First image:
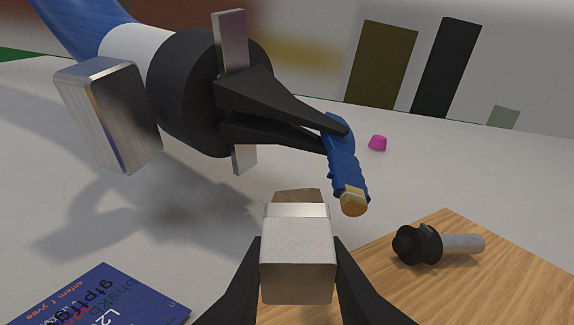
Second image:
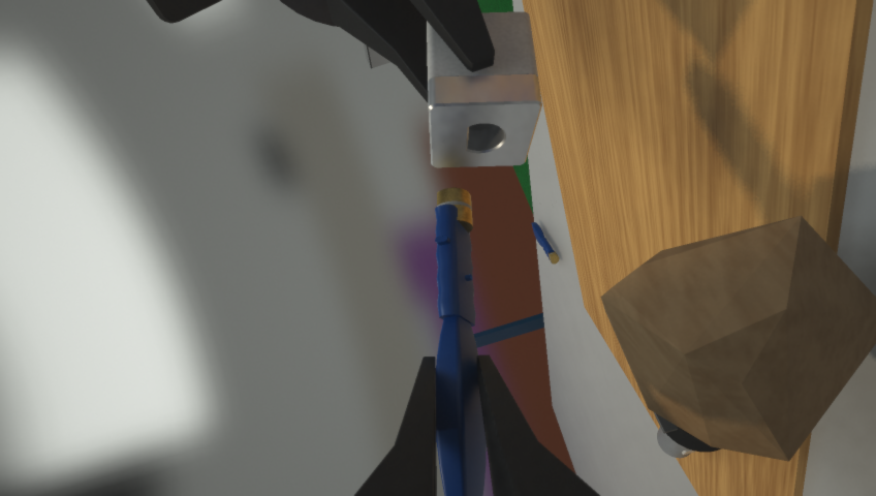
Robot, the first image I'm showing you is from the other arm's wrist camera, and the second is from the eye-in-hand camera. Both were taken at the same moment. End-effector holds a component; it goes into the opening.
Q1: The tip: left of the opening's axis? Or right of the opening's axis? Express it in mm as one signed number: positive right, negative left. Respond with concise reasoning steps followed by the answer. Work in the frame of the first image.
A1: Tip at [354, 208], opening at [296, 224]
Gap along the axis ≈ 2.2 mm
Pushed straight in, it lands at [355, 212]
Its miss has a component of 60.6 px right
Scale that way ≈ 2.83 px/mm
Offset = 60.6 / 2.83 = 21.4 mm
So: 21.4
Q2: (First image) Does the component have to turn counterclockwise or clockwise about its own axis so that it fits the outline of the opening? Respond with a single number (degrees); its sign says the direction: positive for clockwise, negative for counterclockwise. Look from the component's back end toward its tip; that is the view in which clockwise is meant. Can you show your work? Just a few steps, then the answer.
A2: Across its tip, its midline runs from [343, 205] to [365, 211]
Matched to the opening, that would run from [342, 208] to [367, 208]
So it's rolled about 22° counterclockwise
So: 22
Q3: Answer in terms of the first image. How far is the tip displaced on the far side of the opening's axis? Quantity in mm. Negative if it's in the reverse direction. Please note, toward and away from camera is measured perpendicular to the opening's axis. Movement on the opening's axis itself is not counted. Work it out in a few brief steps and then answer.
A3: The first image: tip at [354, 208], opening at [296, 224]
The second image: tip at [452, 196], opening at [481, 139]
Let g be the gap along the axis, d the offset away from the first image's camera, and s the offset to the right in the first image
s ≈ 21.4 mm
In the first image it looks 5.2 mm out along the axis: 0.74 g - 0.66 d + 0.09 s = 5.2
In the second image it looks -8.4 mm across the axis (right is positive): 0.96 d - 0.28 s = -8.4
Solving: g = 2.2 mm, d = -2.5 mm
So: -2.5
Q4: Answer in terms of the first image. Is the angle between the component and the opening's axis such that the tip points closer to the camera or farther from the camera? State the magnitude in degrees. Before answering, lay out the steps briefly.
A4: Tip at [354, 208]
50 mm back along its center line: [337, 135]
If it were straight, that would be at [337, 135]
The difference has a component of 0.0 px farther from the camera
At about 1.73 px/mm, that's 0.0 / 1.73 = 0.0 mm
Its back end leans asin(0.0 / 50) = 0° that way
So: 0°
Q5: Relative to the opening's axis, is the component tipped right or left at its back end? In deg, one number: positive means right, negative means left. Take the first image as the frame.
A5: 0
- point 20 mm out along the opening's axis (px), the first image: [295, 187]
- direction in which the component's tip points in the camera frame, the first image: [-0.01, 0.59, -0.81]
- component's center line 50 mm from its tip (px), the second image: [461, 405]
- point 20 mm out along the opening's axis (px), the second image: [488, 224]
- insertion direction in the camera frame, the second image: [-0.03, -0.92, 0.39]
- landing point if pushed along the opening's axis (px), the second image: [452, 189]
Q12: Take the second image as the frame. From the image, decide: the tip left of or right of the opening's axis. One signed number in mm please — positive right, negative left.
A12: -7.5
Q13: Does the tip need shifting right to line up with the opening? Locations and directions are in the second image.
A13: yes
